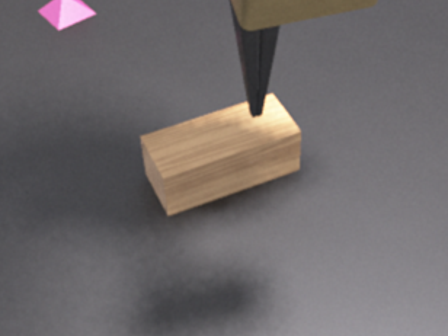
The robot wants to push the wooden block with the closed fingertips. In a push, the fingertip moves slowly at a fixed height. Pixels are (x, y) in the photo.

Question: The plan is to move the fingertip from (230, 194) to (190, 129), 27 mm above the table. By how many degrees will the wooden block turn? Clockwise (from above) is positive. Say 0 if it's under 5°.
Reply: 43

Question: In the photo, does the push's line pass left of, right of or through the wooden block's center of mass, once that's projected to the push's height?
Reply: Left of it
